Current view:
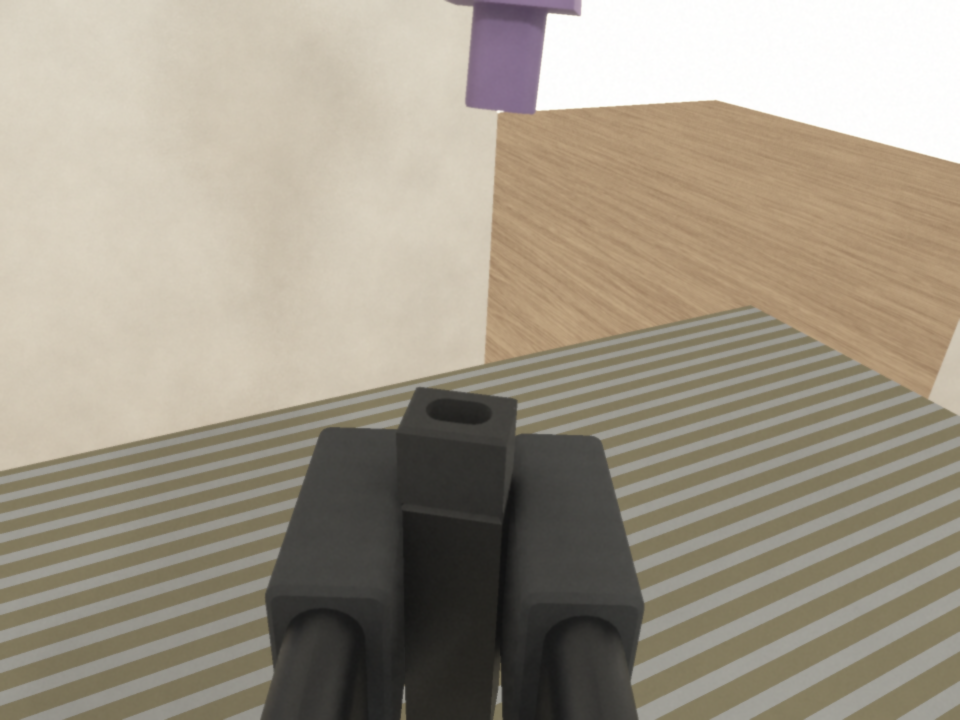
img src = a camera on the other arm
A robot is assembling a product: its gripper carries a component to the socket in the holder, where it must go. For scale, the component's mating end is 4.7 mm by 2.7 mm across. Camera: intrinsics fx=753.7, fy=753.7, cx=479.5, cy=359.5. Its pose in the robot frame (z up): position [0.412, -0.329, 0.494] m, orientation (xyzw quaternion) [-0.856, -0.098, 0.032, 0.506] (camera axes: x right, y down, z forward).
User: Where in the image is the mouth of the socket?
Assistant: [459, 411]

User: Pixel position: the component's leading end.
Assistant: [500, 110]

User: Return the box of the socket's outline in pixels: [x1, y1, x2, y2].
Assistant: [425, 398, 492, 424]

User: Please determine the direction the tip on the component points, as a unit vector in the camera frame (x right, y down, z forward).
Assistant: [-0.10, 0.93, 0.37]

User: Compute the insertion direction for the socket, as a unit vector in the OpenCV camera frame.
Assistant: [-0.03, 0.86, 0.52]

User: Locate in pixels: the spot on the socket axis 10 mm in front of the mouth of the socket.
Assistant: [461, 290]

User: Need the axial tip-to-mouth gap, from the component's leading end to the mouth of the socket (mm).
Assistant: 21.1

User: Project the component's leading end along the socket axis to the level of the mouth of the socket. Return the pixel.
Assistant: [488, 383]

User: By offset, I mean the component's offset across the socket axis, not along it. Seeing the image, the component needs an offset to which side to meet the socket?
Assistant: The left

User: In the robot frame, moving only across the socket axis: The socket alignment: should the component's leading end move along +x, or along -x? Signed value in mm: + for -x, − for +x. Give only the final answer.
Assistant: +1.4

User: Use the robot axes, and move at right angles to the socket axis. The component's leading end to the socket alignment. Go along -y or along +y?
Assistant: -y

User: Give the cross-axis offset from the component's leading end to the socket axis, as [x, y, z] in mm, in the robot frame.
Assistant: [-1.4, -4.3, -0.2]

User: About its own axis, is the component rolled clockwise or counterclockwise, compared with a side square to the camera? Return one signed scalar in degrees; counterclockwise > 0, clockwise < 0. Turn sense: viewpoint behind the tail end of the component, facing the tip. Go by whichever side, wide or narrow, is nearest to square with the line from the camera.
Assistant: -10

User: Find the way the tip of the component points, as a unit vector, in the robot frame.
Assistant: [-0.03, -0.14, -0.99]

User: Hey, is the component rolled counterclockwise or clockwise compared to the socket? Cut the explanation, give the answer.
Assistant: clockwise

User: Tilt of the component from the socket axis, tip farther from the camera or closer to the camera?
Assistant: closer

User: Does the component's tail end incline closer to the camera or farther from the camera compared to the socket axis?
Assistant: farther

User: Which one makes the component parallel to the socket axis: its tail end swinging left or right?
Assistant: left

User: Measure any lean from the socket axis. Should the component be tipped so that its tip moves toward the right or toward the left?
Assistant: Its tip should move toward the right.

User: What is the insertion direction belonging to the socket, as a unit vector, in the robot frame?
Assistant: [0.01, 0.04, -1.00]

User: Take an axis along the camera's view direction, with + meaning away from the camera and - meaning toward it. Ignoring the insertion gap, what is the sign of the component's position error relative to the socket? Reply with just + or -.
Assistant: +

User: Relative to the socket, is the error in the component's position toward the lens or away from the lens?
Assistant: Away from the lens
